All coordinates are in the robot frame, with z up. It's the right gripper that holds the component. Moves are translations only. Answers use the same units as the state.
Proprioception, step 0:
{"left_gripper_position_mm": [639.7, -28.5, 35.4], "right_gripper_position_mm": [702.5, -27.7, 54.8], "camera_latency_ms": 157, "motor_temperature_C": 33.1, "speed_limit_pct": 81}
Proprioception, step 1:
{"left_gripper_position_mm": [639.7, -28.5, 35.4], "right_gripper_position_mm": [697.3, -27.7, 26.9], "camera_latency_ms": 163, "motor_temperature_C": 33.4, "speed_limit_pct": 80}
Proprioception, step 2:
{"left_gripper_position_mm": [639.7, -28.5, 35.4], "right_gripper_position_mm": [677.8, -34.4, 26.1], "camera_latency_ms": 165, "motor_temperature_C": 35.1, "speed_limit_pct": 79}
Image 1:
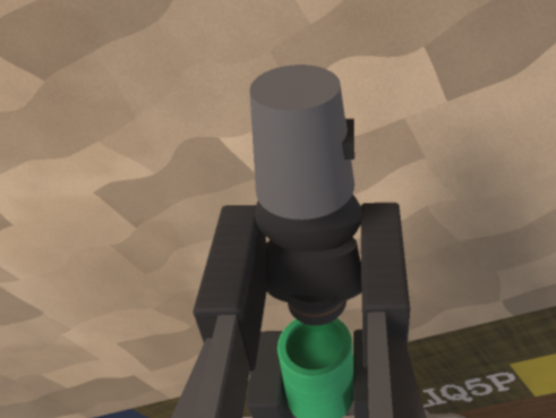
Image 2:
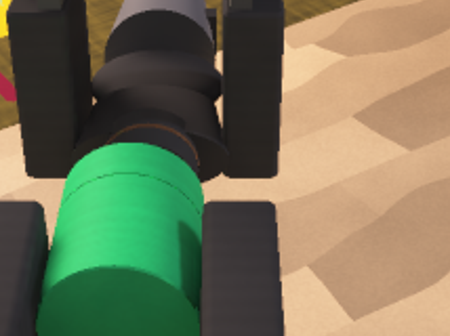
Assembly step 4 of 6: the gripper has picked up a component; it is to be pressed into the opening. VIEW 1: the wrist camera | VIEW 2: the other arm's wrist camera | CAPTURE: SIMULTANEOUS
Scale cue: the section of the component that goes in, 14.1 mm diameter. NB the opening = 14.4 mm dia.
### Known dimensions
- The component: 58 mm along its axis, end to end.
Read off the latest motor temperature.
35.1 C
